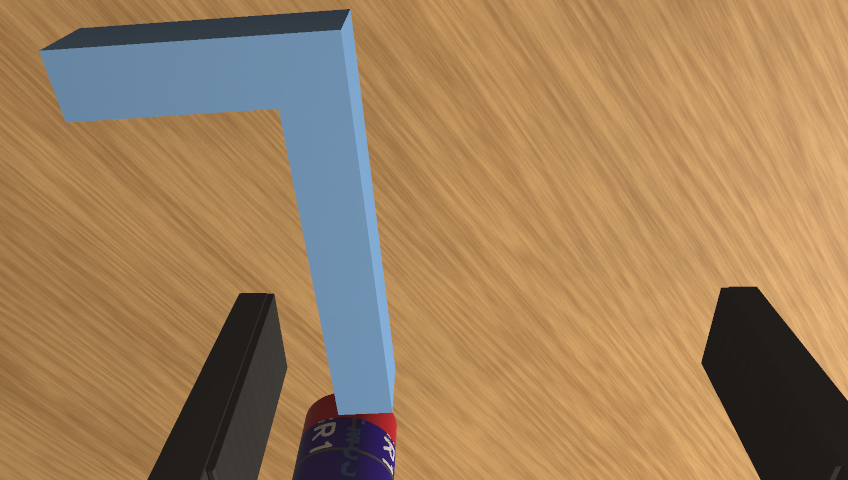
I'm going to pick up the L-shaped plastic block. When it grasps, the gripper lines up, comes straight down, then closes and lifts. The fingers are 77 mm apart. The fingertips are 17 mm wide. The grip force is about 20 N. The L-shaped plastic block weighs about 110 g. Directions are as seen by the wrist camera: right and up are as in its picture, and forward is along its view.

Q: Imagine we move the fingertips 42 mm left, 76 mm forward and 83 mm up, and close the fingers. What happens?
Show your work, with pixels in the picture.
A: Open fingertips: [194, 16] and [453, 10]
Their height above the table: 13 mm
Way in: a finger hits the L-shaped plastic block at [183, 40].
Answer: A finger hits the L-shaped plastic block on the way in.

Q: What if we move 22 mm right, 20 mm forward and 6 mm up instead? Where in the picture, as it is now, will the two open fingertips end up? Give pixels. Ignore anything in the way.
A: [403, 288] and [771, 283]

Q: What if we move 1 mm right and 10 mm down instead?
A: [287, 384] and [716, 380]
